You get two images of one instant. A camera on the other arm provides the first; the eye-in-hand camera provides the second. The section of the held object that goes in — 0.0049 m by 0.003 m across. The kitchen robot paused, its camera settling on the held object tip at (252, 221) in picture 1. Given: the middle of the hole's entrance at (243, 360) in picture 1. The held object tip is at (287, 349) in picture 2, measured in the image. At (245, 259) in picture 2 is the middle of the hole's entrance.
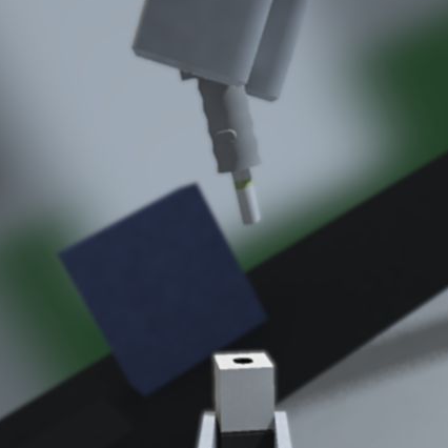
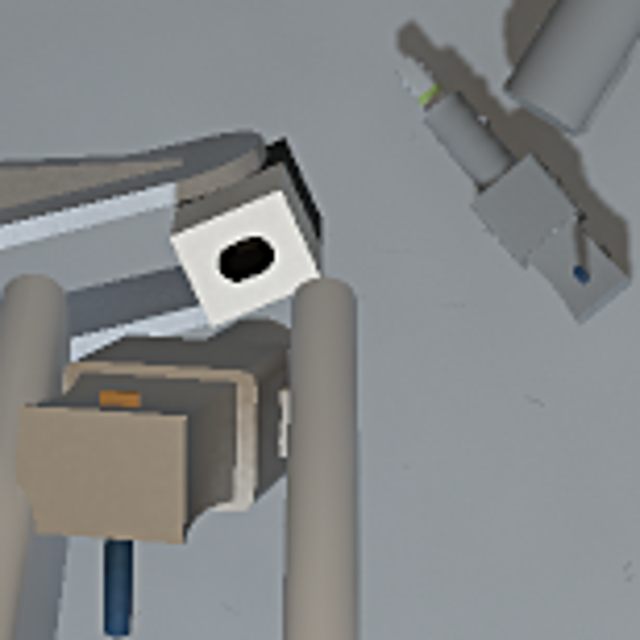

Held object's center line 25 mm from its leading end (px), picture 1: (223, 93)
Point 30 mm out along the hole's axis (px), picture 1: (240, 204)
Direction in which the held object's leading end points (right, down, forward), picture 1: [0.22, 0.95, 0.24]
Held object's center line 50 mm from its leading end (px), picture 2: (127, 456)
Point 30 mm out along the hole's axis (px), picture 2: (234, 351)
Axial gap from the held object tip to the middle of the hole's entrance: 26.5 mm
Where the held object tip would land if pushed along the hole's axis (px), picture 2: (291, 268)
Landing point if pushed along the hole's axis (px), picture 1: (254, 355)
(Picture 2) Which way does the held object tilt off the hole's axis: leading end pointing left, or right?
Right
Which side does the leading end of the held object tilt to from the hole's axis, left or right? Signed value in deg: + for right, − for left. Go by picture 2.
13
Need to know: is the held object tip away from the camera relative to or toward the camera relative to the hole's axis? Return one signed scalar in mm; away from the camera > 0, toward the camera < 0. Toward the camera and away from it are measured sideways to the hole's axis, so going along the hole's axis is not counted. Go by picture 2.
0.5
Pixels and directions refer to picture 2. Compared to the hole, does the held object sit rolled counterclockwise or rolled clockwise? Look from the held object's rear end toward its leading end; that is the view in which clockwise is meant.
Clockwise
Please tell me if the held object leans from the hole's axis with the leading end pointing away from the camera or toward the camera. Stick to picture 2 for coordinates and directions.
Away
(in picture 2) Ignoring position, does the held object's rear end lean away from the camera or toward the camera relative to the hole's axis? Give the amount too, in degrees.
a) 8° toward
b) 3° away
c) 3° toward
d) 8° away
a
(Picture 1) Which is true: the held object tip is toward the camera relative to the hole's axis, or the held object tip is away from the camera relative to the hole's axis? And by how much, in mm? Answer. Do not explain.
Away, 4.0 mm
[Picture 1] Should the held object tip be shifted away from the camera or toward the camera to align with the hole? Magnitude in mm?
Toward, 4.0 mm
